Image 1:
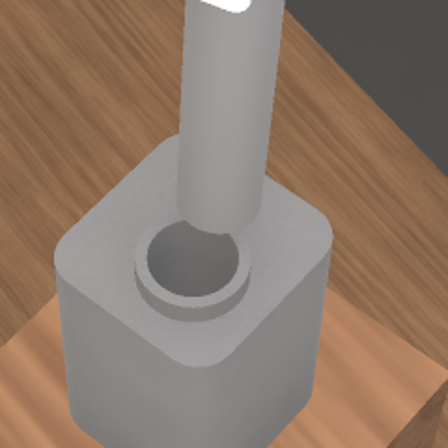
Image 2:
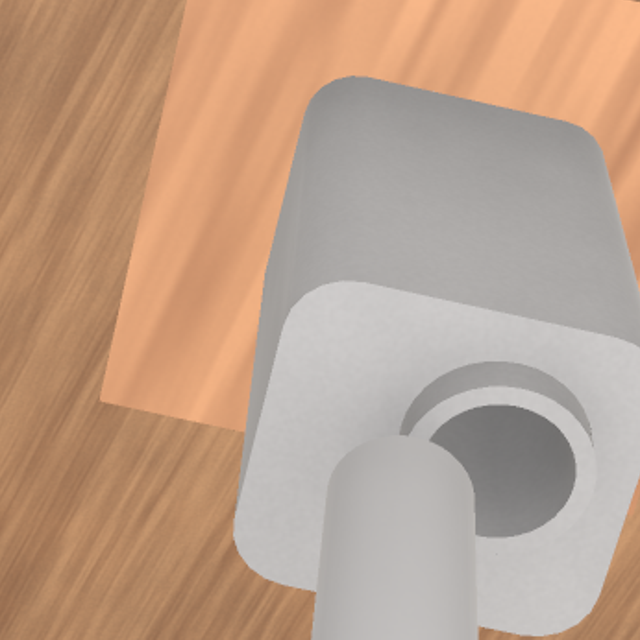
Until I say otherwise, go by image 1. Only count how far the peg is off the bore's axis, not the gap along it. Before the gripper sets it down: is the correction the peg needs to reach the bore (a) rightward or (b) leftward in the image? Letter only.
b

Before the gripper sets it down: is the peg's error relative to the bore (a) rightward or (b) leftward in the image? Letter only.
a

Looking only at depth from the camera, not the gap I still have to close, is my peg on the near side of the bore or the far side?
It's on the far side.

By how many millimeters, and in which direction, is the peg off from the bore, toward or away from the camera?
9.5 mm away from the camera

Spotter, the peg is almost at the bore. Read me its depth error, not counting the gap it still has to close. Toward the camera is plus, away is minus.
-9.5 mm

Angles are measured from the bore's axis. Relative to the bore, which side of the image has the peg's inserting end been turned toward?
Left
